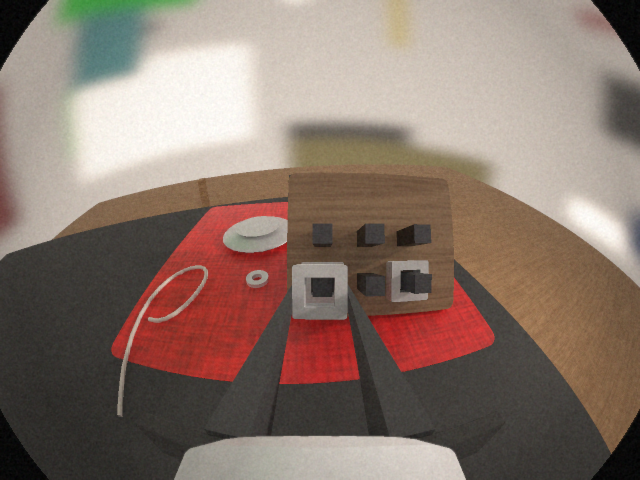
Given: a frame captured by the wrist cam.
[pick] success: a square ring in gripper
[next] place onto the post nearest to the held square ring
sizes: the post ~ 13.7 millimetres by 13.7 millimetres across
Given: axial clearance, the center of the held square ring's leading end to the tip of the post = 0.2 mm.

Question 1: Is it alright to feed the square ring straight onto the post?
Yes. It's lined up and straight, so slide it straight on.
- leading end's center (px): (320, 289)
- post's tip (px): (322, 287)
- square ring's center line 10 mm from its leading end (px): (319, 291)
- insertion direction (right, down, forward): [0.02, 0.09, 1.00]
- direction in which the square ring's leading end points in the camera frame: [0.02, 0.09, 1.00]
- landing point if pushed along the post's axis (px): (320, 289)
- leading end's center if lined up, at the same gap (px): (322, 287)
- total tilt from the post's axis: 0 degrees
